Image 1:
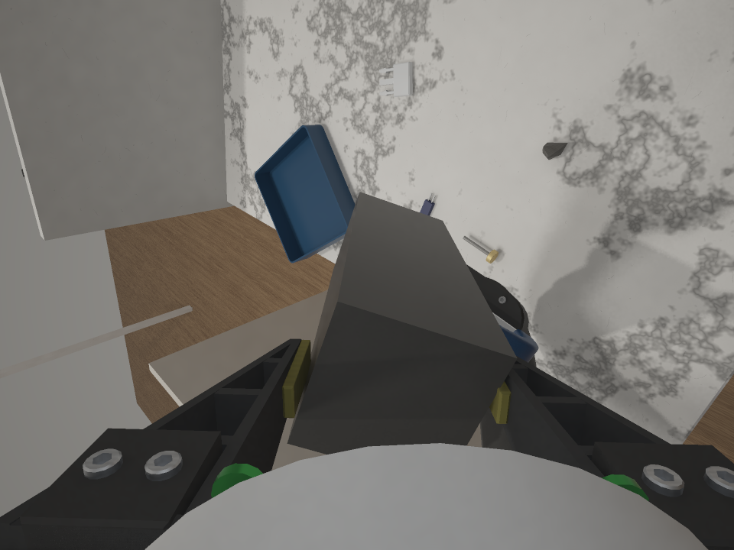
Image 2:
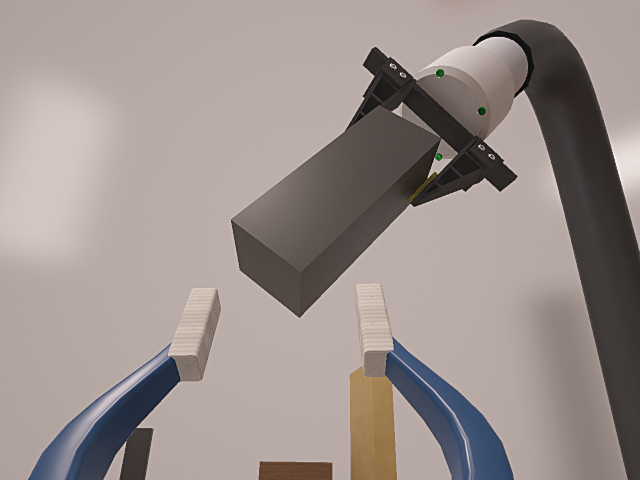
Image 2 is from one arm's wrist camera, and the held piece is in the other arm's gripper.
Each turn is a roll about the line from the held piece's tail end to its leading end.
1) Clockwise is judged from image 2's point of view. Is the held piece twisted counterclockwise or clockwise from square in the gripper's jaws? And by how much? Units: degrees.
Counterclockwise, 18.3 degrees
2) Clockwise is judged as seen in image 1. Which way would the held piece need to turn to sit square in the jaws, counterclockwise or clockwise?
Counterclockwise
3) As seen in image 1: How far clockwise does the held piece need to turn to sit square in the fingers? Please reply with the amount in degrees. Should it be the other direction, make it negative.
-18.3
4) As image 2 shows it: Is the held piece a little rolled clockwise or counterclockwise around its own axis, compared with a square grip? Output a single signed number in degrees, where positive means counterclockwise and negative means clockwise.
18.3
